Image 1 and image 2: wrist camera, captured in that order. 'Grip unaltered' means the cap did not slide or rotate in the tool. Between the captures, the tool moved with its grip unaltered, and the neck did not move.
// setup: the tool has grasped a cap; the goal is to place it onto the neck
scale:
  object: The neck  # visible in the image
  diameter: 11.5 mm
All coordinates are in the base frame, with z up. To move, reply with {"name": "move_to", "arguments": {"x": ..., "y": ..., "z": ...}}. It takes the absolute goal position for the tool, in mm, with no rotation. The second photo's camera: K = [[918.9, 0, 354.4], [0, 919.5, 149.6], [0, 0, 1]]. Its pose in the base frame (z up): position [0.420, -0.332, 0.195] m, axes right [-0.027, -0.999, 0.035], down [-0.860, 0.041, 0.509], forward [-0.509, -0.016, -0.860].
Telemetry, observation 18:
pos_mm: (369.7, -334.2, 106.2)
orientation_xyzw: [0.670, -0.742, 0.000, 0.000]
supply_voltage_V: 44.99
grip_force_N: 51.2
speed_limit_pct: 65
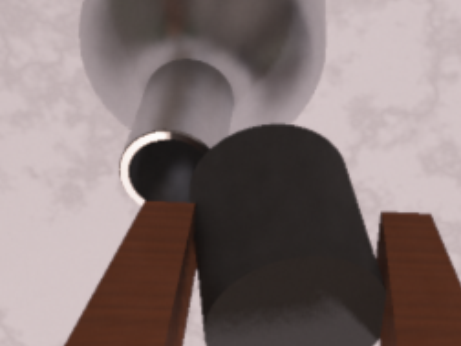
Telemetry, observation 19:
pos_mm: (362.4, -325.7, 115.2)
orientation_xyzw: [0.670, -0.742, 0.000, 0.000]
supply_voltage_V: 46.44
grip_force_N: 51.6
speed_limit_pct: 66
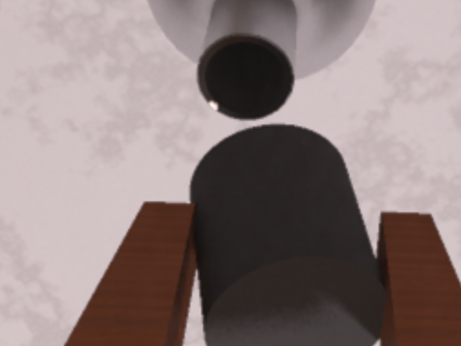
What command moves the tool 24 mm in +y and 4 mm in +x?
{"name": "move_to", "arguments": {"x": 366.4, "y": -301.7, "z": 115.2}}
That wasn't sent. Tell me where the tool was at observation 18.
(369.7, -334.2, 106.2)
